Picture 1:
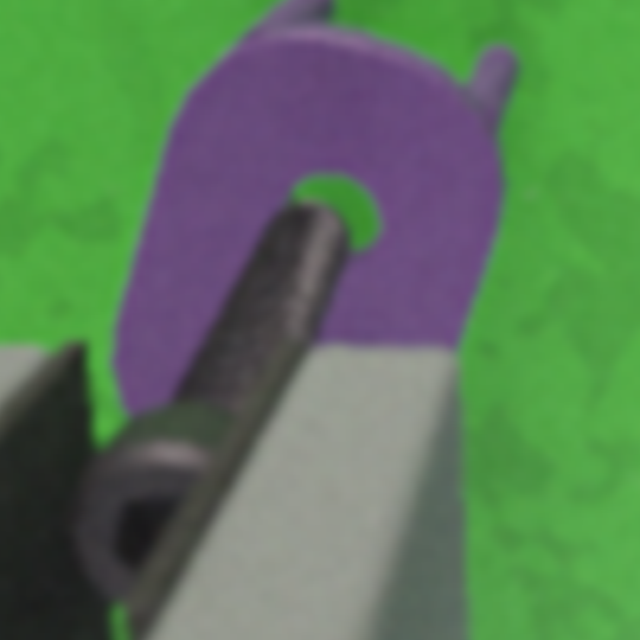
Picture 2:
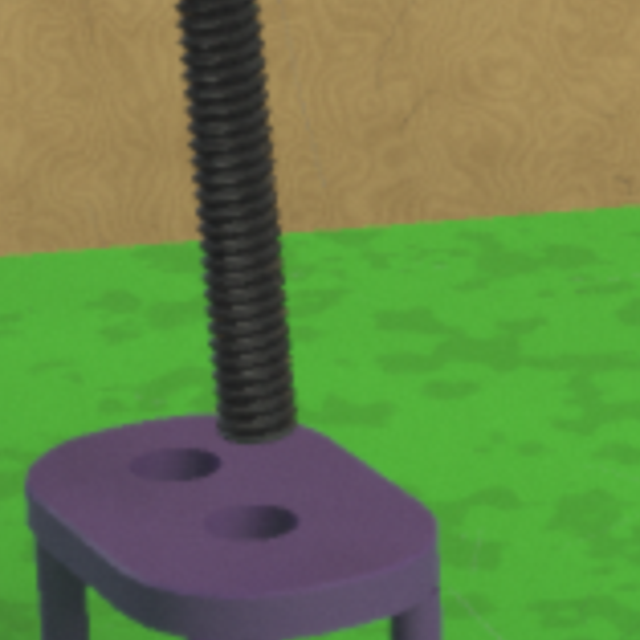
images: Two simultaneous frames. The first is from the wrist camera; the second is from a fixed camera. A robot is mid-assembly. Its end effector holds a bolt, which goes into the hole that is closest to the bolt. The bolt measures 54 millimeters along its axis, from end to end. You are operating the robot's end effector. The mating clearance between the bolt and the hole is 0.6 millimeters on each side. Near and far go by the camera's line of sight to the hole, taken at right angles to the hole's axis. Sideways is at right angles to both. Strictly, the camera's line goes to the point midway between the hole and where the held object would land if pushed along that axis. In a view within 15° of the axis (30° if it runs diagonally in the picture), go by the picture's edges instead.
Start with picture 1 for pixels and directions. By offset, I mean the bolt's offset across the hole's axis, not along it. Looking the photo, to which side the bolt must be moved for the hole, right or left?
Right

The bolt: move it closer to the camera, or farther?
Farther

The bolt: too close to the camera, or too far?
Too close

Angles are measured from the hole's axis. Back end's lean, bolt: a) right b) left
a
